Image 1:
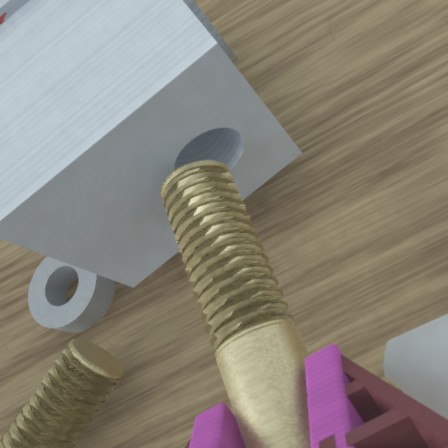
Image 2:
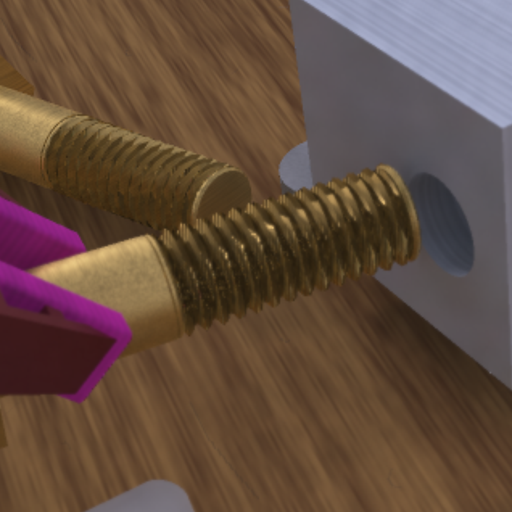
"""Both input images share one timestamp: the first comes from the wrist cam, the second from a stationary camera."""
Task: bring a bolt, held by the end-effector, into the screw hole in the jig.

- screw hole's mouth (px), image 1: [210, 157]
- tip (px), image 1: [195, 182]
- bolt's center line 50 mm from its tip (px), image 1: [283, 412]
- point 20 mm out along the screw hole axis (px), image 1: [254, 224]
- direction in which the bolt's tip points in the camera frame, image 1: [-0.38, -0.78, 0.51]
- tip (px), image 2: [400, 212]
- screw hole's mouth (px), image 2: [440, 224]
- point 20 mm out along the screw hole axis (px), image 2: [327, 276]
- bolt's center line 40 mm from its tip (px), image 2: [142, 293]
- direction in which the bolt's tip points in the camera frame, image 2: [0.86, -0.29, 0.42]
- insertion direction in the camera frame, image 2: [0.77, -0.38, 0.52]
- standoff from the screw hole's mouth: 0.0035 m
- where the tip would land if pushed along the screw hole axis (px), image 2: [419, 203]
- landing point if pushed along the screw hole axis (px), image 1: [188, 171]

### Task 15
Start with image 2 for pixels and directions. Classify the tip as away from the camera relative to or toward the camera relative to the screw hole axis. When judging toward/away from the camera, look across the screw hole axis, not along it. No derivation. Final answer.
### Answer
away

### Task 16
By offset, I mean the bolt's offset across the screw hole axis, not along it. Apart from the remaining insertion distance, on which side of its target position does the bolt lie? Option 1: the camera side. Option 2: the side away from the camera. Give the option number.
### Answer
2

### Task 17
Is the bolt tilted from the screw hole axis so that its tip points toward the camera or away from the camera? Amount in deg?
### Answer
toward, 7°

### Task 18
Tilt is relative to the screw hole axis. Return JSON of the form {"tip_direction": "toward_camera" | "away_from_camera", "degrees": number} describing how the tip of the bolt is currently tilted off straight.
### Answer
{"tip_direction": "toward_camera", "degrees": 7}
